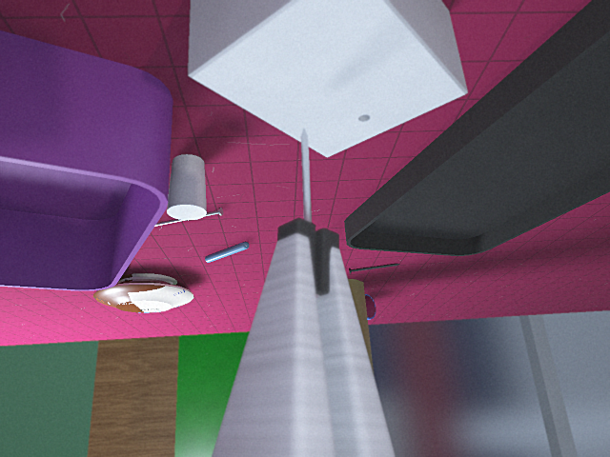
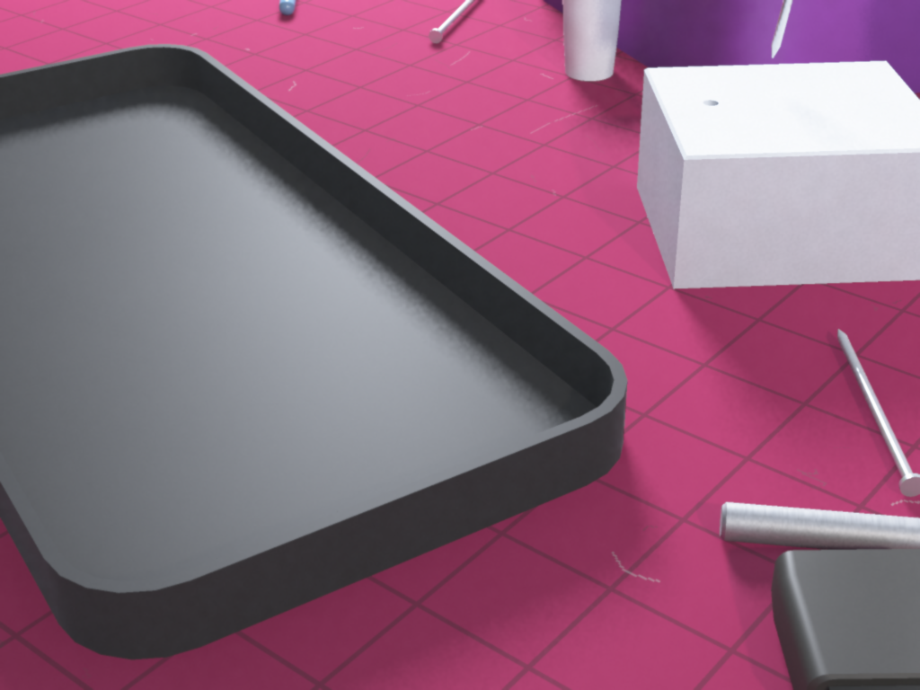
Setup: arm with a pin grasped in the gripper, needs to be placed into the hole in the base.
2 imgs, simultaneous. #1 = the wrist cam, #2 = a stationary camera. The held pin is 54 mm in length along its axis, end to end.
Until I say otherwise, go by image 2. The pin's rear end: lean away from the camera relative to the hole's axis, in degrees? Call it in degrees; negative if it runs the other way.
-2

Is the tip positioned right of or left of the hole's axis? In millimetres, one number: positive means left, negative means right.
-13.2

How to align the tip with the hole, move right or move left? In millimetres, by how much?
13.2 mm left

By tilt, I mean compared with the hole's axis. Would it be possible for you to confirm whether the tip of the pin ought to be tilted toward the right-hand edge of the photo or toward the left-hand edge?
It ought to be tilted toward the right-hand edge.

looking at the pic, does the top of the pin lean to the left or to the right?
right

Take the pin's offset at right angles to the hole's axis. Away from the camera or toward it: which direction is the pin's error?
Away from the camera.

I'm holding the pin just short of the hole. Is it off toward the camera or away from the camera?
It's off away from the camera.
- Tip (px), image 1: (304, 128)
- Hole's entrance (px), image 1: (364, 118)
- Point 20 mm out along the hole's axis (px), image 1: (371, 174)
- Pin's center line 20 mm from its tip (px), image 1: (306, 183)
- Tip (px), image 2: (772, 57)
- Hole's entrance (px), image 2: (710, 102)
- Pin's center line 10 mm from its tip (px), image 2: (783, 18)
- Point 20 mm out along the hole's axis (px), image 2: (718, 20)
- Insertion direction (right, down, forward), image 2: [0.01, 0.84, 0.54]
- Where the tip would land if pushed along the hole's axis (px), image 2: (769, 82)
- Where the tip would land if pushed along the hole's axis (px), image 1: (302, 110)

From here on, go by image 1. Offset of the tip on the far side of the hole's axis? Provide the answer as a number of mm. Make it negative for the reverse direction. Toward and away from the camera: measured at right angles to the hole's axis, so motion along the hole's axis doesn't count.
-7.8

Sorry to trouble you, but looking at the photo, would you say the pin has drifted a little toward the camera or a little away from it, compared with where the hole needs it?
toward
